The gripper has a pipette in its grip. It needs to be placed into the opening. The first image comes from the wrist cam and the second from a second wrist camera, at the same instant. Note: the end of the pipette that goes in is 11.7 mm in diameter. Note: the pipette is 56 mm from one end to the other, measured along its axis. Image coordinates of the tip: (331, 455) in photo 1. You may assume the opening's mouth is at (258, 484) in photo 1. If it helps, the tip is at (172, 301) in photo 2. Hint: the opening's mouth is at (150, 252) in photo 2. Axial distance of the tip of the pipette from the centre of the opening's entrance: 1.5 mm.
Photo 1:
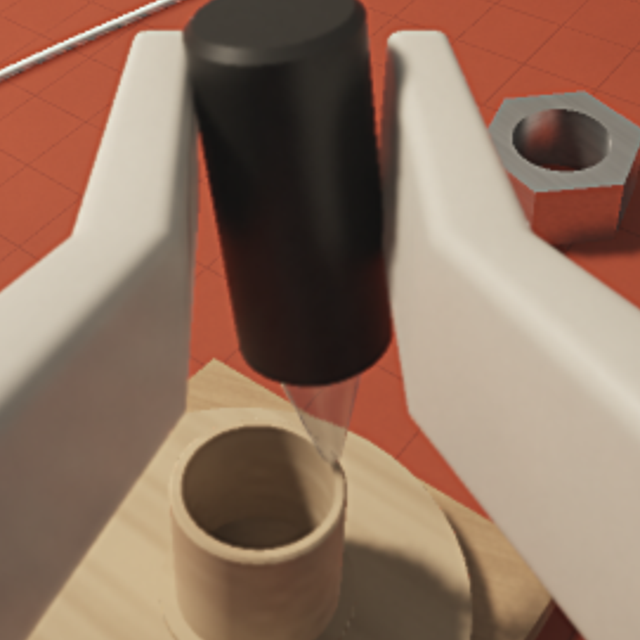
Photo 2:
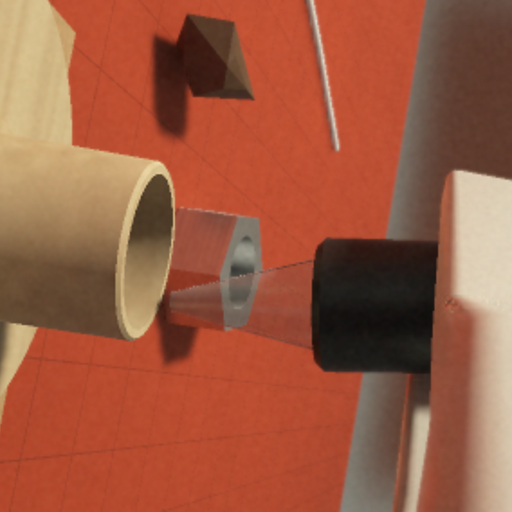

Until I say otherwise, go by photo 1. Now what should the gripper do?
Swing the pipette's back end 8° right and 3° toward the camera, pivoting on its tip. Move the pipette 8.4 mm left and 3.4 mm toward the camera. Then guide it straight in.
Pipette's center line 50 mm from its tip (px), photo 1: (279, 69)
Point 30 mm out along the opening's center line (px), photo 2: (412, 296)
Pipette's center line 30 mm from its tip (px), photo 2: (418, 306)
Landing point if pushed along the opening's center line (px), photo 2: (159, 299)
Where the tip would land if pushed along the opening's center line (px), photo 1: (331, 464)
